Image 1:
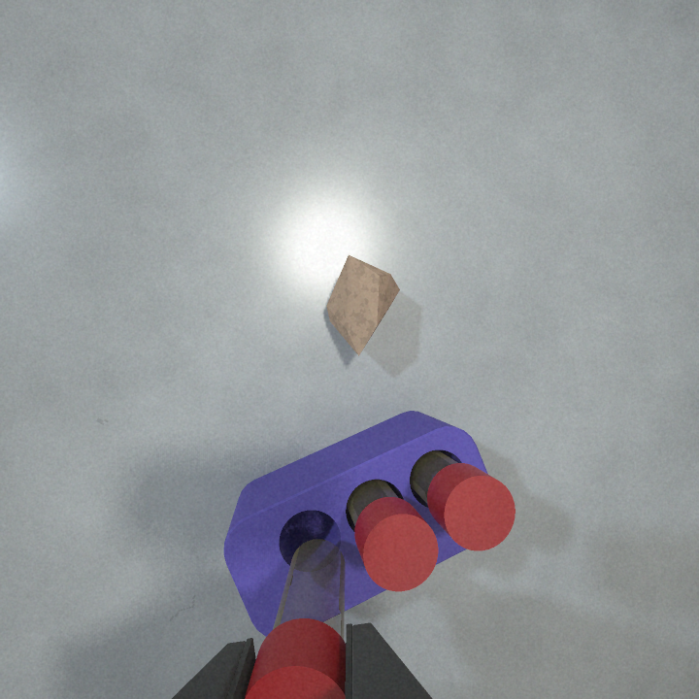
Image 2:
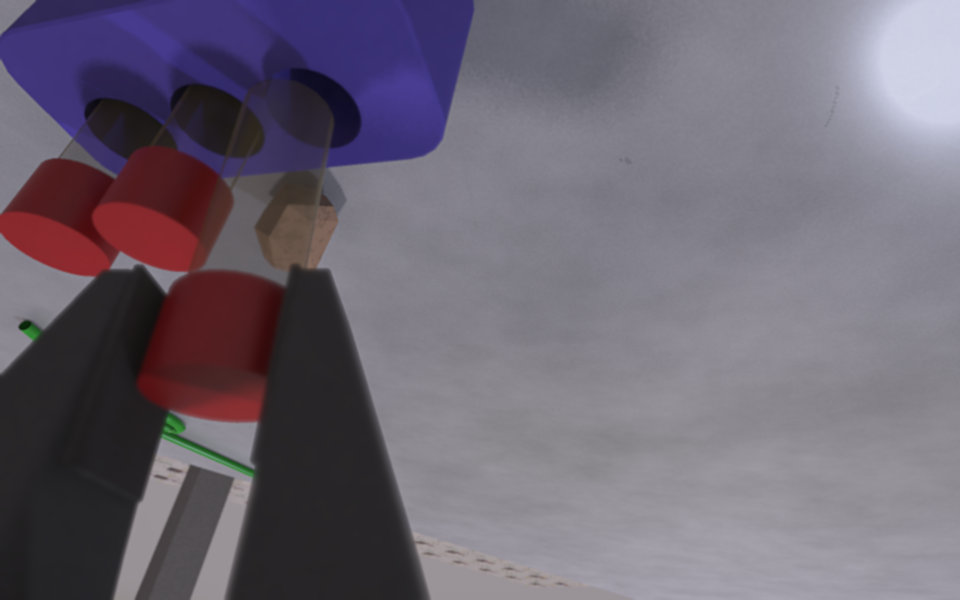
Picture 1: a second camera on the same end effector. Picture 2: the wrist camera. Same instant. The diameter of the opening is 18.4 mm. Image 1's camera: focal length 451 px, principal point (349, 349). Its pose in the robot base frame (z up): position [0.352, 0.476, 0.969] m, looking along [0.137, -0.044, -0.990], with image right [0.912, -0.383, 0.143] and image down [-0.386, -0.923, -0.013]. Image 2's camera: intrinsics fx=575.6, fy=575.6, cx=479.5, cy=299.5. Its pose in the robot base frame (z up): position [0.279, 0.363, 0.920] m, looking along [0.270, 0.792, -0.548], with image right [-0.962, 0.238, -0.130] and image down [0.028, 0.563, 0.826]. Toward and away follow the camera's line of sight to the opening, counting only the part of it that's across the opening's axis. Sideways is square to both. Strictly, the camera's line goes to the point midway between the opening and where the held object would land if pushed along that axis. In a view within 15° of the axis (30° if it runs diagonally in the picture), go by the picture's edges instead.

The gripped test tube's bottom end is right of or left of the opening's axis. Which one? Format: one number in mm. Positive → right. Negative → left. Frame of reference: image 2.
-3.5
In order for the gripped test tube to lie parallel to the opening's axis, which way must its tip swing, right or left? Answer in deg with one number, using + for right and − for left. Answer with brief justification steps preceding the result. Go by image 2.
Tip at (290, 112)
50 mm back along its center line: (226, 366)
If it were straight, that would be at (170, 361)
The difference has a component of 52.5 px right
At about 8.32 px/mm, that's 52.5 / 8.32 = 6.3 mm
Its tail end leans asin(6.3 / 50) = 7° that way, so its tip points left
Final answer: 7
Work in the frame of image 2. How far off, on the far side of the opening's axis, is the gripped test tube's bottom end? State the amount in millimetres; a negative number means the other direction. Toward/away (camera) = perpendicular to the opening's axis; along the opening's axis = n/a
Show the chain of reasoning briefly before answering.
Image 2: tip at (290, 112), opening at (313, 110)
Image 1: tip at (318, 564), opening at (310, 540)
Let g be the gap along the axis, d the offset away from image 2's camera, and s the offset to the right in image 2
s ≈ -3.5 mm
In image 2 it looks 2.2 mm out along the axis: 0.7 g + 0.72 d + 0.02 s = 2.2
In image 1 it looks 6.5 mm out along the axis: 0.38 g - 0.79 d - 0.48 s = 6.5
Solving: g = 6.4 mm, d = -3.0 mm
Final answer: -3.0
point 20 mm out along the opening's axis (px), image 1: (314, 573)
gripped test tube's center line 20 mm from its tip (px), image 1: (312, 604)
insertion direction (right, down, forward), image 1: [-0.14, 0.01, 0.99]
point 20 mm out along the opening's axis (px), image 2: (279, 186)
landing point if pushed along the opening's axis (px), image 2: (300, 90)
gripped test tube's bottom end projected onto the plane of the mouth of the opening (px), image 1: (316, 554)
